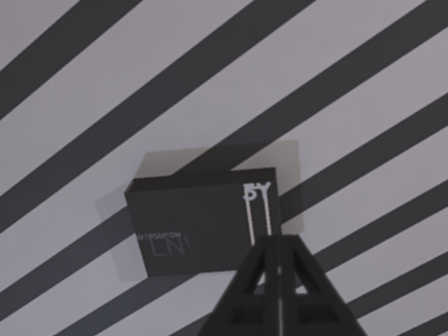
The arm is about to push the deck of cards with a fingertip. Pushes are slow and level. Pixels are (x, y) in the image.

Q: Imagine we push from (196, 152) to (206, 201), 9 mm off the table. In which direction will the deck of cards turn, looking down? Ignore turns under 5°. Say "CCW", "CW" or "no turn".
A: no turn
